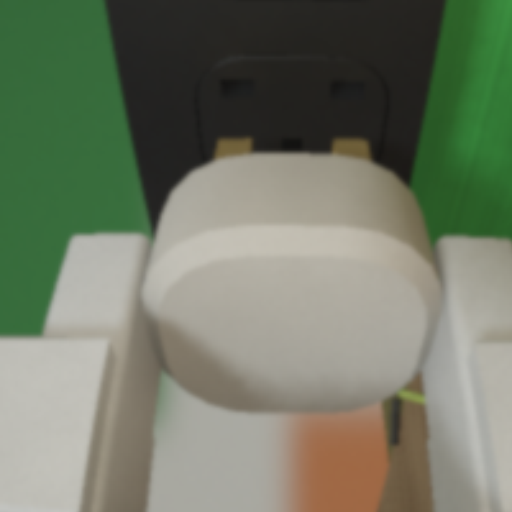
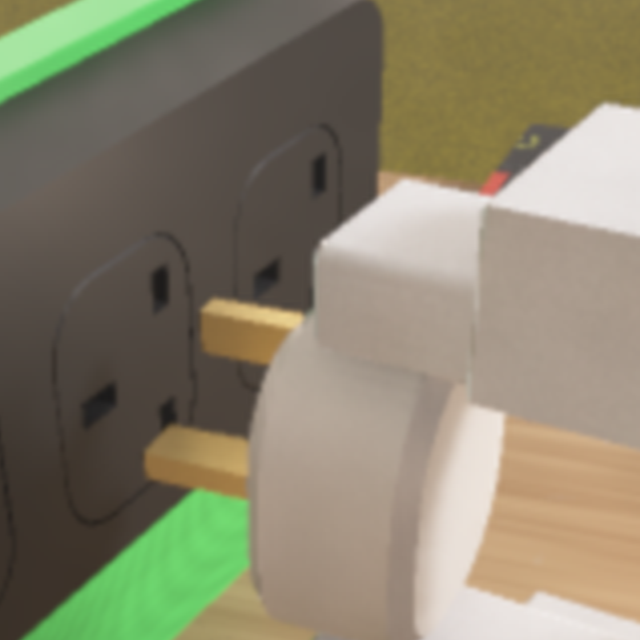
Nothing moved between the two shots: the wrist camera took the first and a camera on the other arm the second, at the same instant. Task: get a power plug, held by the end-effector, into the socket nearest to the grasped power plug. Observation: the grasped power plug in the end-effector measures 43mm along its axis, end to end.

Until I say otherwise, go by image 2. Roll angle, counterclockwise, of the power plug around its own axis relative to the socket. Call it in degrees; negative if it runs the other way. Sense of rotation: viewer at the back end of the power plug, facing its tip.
+0.4
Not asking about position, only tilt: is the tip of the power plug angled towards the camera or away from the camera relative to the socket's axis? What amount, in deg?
towards, 6.2°
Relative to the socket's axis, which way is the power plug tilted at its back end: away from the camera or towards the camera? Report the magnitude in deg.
away, 6.2°
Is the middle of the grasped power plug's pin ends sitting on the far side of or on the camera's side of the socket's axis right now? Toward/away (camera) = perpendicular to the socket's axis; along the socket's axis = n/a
camera's side
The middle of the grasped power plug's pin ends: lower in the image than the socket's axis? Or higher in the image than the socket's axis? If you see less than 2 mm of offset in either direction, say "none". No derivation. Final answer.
lower
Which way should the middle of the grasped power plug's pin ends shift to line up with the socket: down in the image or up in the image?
up
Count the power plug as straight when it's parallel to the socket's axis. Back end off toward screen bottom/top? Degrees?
Toward screen top, 4.0°
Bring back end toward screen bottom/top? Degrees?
Toward screen bottom, 4.0°
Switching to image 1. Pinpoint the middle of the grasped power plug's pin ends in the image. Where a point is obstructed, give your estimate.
(292, 186)
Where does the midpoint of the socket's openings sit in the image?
(291, 126)
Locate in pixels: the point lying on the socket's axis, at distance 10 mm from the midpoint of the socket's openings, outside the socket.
(291, 155)
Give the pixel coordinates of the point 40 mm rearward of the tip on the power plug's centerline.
(292, 334)
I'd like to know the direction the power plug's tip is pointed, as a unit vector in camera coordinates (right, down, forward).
[-0.02, -0.75, 0.67]
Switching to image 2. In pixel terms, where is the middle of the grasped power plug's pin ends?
(178, 424)
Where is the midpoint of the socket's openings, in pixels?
(128, 383)
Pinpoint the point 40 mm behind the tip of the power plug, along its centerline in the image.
(444, 482)
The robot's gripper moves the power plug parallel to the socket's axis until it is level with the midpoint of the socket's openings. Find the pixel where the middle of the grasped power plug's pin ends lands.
(106, 402)
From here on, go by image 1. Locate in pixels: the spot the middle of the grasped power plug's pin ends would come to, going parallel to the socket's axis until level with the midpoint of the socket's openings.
(292, 148)
